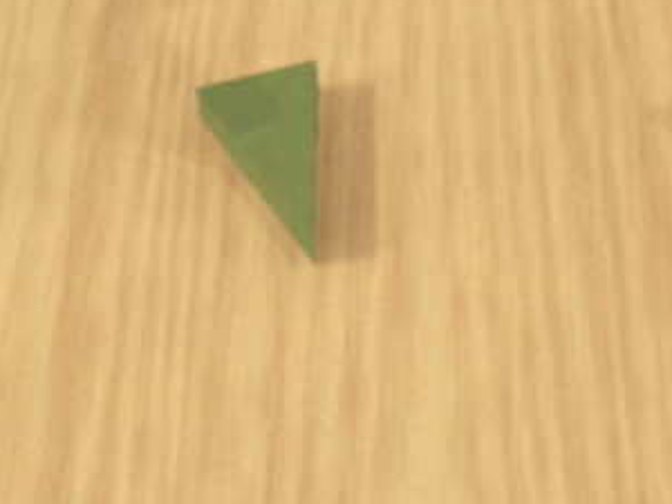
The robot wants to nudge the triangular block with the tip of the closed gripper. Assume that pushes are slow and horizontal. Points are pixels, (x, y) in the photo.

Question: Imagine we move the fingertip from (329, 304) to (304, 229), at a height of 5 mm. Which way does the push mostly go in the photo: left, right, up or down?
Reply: up

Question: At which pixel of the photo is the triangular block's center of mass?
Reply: (275, 139)

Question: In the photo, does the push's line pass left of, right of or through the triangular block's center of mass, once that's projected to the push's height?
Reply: Through it

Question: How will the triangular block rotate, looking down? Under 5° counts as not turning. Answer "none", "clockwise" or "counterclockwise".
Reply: none
